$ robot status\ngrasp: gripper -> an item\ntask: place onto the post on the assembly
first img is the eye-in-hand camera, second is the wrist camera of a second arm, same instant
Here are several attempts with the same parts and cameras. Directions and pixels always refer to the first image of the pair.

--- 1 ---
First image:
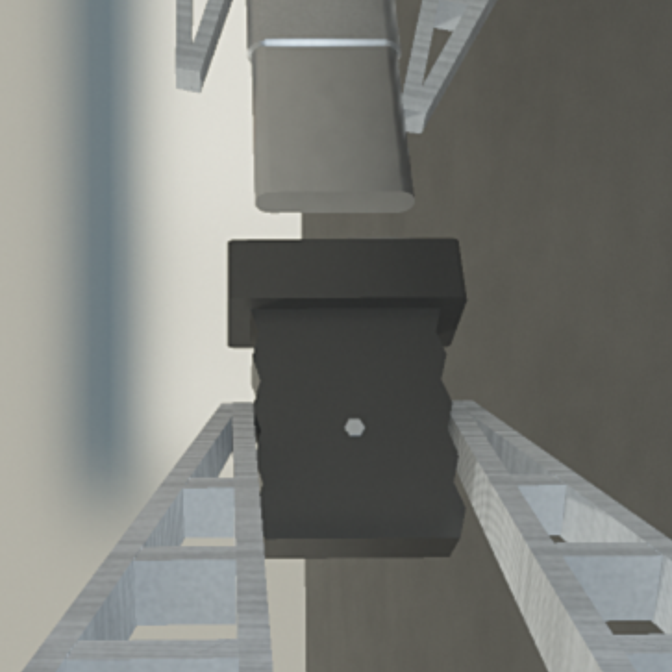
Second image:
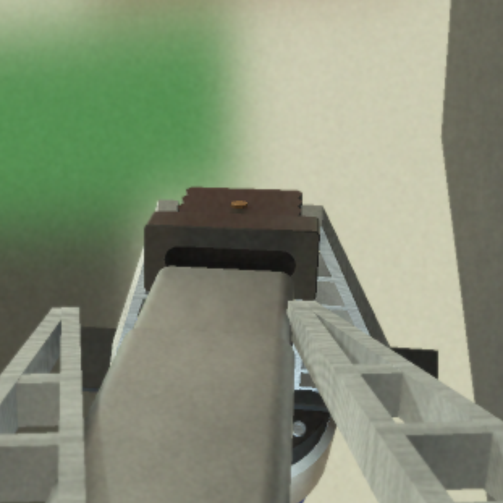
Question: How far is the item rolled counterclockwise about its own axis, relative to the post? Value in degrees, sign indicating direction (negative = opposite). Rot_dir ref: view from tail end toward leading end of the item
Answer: 0
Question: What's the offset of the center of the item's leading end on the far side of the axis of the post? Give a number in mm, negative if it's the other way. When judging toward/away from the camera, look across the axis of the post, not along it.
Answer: 0.0
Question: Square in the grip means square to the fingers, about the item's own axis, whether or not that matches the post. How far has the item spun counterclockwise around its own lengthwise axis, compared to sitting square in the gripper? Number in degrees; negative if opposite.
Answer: 0
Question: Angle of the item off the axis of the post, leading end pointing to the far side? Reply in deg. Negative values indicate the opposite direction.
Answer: 0
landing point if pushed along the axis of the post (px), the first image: [334, 202]

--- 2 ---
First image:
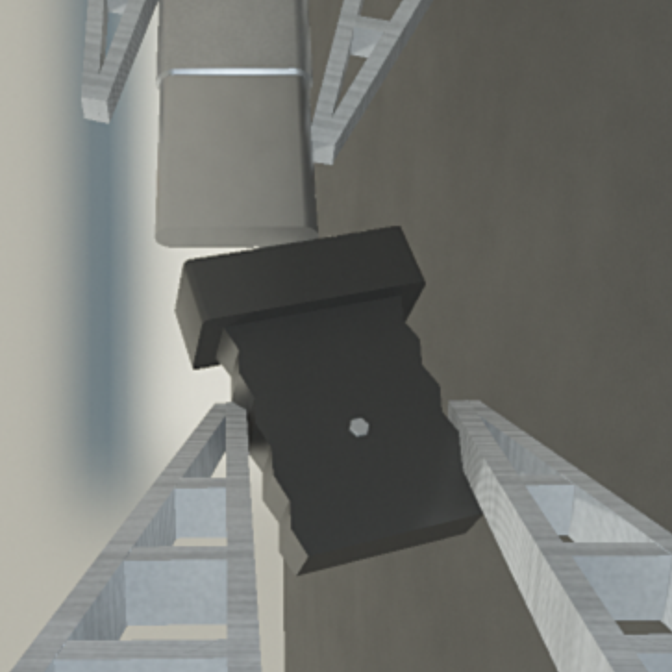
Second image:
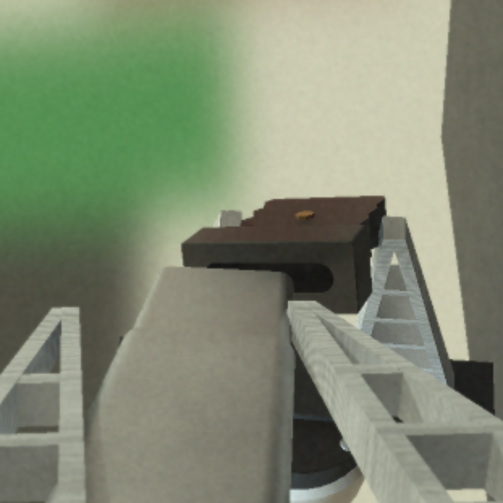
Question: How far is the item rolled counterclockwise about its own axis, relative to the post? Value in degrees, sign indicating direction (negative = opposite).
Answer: -8
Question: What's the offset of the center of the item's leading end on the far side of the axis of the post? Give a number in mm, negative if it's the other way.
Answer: -0.4
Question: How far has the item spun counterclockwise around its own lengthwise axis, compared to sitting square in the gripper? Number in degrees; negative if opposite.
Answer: -8
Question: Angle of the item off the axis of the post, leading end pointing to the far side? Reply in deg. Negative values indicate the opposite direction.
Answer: -2
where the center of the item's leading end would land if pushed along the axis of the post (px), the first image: [285, 234]

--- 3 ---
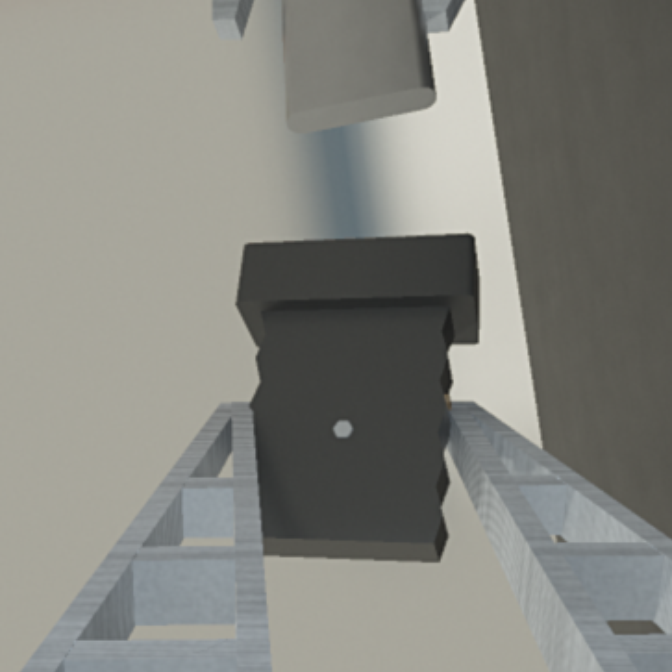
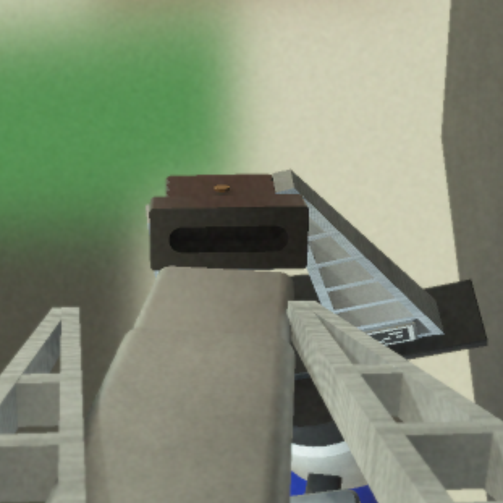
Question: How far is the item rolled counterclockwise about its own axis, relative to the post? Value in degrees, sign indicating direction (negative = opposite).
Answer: -1
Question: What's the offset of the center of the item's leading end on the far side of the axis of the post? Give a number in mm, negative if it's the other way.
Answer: -1.0
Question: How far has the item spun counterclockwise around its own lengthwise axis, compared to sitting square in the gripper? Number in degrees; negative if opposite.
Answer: +15
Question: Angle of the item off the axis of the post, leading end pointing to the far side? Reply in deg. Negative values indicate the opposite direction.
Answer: -1
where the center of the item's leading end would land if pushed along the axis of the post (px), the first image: [349, 108]

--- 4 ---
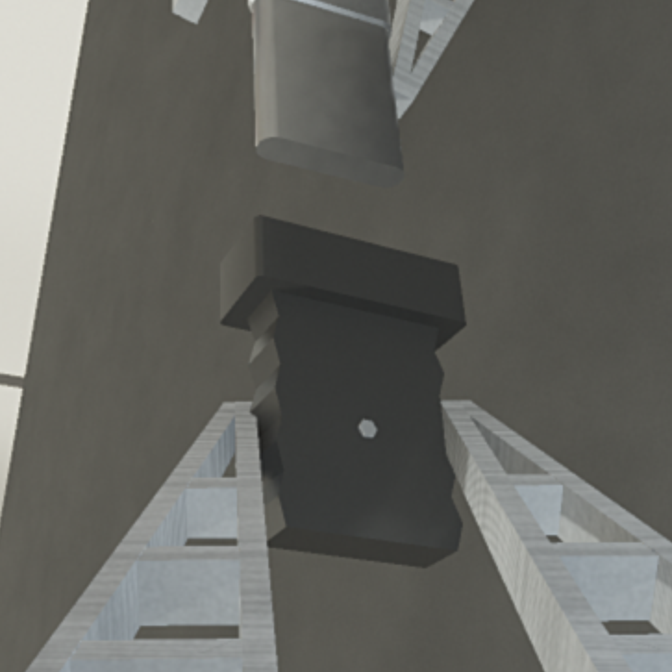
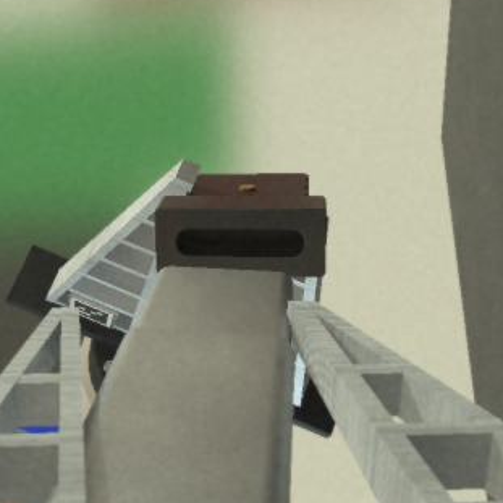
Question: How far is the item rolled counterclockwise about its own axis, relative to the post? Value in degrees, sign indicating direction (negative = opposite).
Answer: -2
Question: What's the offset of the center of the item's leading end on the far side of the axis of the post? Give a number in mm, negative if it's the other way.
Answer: +2.8
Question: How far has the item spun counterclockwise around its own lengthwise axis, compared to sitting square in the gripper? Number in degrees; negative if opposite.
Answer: -23
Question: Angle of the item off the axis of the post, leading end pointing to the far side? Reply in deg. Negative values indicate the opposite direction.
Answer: 0
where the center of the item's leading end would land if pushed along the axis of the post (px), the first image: [333, 174]

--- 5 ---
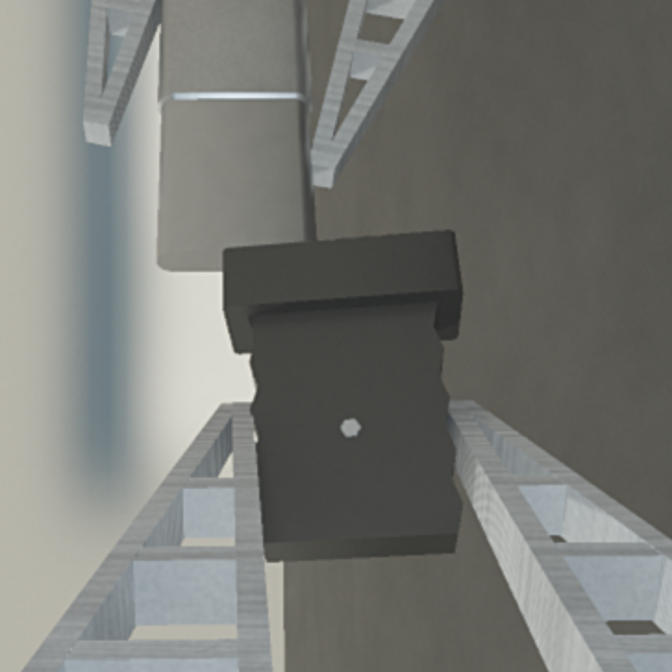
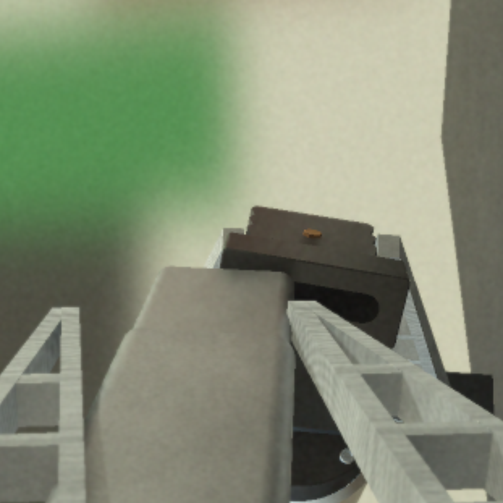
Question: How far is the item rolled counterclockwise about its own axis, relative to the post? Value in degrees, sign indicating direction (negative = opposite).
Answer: +7
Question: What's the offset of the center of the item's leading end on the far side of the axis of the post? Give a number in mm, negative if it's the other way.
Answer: -2.2
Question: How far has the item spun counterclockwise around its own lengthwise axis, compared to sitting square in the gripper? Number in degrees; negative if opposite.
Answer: +7
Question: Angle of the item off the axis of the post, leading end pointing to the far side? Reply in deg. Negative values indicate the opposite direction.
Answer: 0
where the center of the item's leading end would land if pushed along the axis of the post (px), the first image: [337, 249]

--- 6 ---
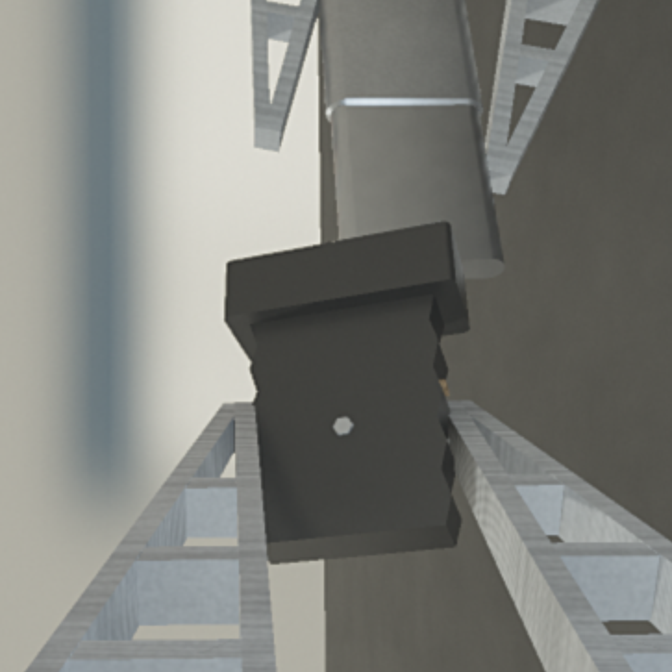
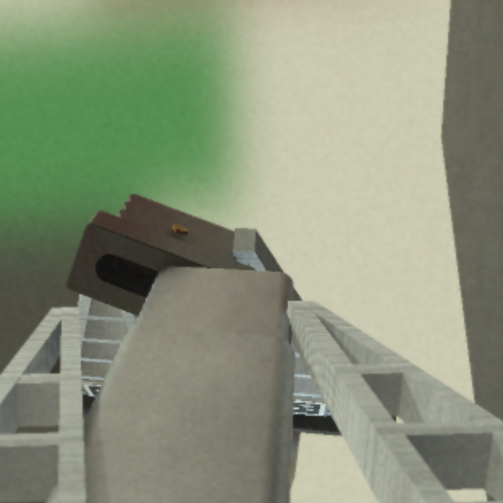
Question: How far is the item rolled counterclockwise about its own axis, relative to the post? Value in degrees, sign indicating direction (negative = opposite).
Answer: +19
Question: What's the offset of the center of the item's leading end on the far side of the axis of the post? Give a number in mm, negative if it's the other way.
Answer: -4.1
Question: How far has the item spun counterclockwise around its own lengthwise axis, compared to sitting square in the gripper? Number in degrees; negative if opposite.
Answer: +19
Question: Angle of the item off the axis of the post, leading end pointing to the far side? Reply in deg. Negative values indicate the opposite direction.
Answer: +2
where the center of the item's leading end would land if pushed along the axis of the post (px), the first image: [344, 262]
